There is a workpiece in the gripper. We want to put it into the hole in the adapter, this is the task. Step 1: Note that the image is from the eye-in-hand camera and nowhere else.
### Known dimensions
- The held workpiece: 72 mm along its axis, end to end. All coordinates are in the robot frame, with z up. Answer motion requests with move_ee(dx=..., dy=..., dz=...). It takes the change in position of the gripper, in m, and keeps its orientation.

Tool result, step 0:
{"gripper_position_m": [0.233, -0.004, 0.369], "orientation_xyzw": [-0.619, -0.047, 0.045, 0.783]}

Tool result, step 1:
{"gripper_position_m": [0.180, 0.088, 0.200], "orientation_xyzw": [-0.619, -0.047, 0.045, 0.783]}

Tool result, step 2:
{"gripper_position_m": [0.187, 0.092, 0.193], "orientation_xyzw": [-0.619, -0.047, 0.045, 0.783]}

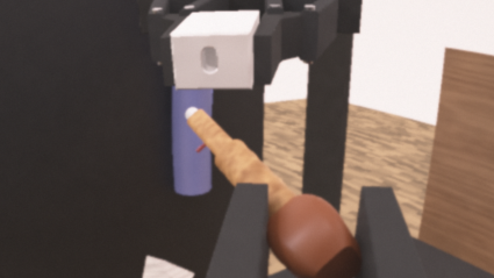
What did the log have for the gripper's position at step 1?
[0.180, 0.088, 0.200]
